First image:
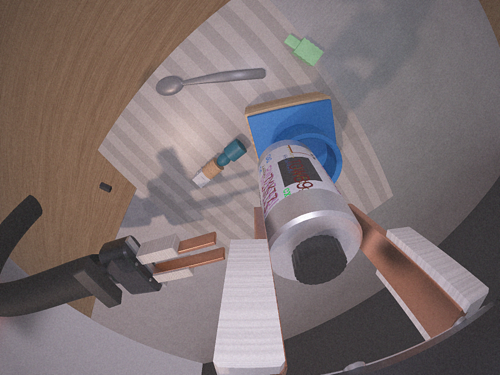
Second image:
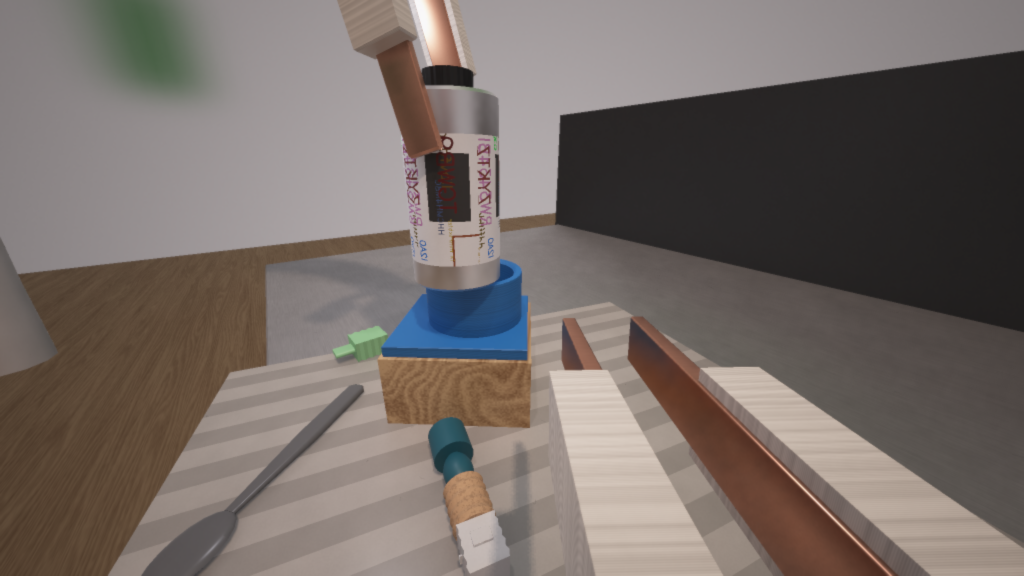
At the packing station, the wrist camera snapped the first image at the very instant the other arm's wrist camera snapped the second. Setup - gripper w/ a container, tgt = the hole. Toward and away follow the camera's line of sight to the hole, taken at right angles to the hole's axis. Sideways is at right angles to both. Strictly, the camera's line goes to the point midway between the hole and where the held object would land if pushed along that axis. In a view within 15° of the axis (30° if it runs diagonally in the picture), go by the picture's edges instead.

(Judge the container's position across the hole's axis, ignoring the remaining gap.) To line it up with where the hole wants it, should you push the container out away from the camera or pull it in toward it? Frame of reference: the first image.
Push out
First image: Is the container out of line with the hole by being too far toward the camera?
Yes
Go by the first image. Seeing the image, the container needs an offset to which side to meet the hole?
The right
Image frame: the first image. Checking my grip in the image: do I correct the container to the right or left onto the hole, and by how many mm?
Right, 20.7 mm
